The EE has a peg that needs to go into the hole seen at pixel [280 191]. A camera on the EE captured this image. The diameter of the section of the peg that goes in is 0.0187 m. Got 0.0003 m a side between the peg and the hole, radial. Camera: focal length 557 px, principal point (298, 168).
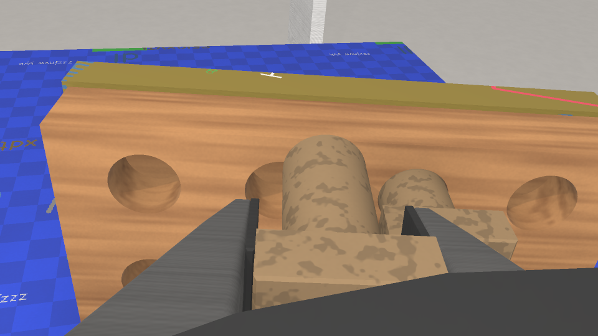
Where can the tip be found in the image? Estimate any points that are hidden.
(323, 167)
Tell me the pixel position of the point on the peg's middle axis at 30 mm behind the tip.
(332, 257)
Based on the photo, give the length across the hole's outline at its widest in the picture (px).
71 px
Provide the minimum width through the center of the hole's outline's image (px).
57 px
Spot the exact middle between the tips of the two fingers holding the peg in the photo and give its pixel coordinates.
(329, 230)
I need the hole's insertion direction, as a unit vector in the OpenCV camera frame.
[-0.02, -0.55, 0.83]
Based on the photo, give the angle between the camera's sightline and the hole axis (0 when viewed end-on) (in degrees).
36°
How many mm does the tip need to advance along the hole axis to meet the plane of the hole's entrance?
17.0 mm
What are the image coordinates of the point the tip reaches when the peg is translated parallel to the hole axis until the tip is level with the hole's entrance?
(320, 130)
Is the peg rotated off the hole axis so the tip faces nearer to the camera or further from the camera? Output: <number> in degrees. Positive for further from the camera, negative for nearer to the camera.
0
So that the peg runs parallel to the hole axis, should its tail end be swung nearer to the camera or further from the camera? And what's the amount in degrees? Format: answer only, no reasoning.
0°
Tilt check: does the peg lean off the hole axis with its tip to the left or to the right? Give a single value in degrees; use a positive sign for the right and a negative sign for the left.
0
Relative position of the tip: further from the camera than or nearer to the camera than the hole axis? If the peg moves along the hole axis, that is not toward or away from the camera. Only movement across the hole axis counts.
Nearer
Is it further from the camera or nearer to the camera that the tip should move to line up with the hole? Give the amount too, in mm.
Further, 18.8 mm
